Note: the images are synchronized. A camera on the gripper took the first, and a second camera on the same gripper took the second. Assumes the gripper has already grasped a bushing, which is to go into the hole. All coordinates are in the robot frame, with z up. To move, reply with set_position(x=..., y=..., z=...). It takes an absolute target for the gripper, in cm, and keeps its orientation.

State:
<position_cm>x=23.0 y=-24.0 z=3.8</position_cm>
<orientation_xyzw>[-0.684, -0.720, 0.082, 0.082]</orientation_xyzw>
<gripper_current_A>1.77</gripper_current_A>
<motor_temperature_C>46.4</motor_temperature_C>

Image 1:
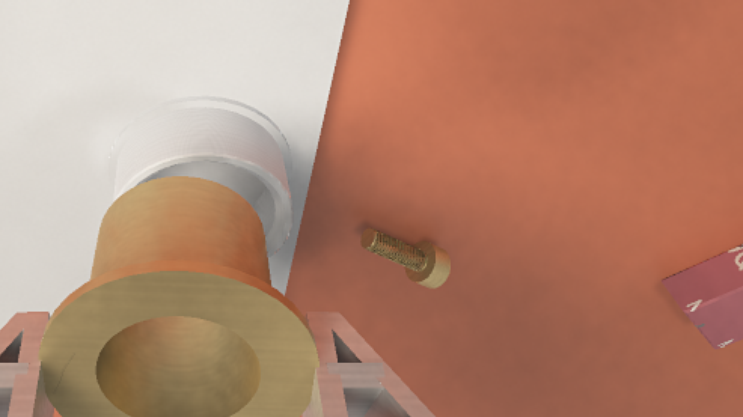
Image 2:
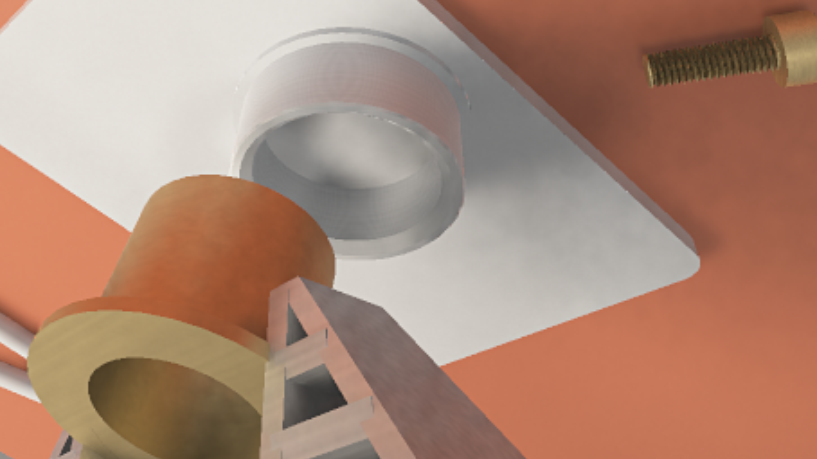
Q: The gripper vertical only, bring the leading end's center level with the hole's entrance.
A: set_position(x=23.0, y=-24.0, z=1.8)
